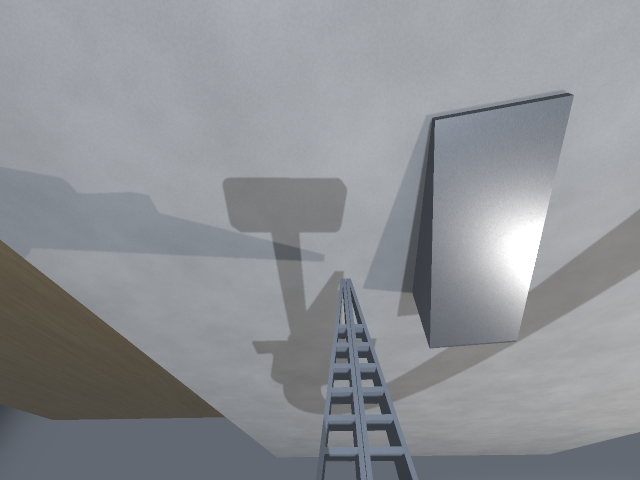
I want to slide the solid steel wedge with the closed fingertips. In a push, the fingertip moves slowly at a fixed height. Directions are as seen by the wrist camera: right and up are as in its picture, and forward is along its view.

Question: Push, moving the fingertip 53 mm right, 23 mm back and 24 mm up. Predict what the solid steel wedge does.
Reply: It slides, and turns clockwise by about 20° (seen from above).
